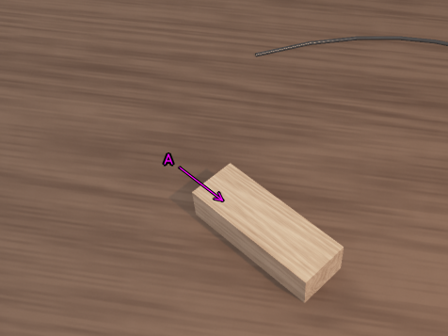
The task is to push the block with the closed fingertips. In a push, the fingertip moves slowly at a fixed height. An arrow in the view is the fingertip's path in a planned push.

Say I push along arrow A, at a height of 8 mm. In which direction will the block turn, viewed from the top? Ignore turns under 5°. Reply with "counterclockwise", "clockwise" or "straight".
straight
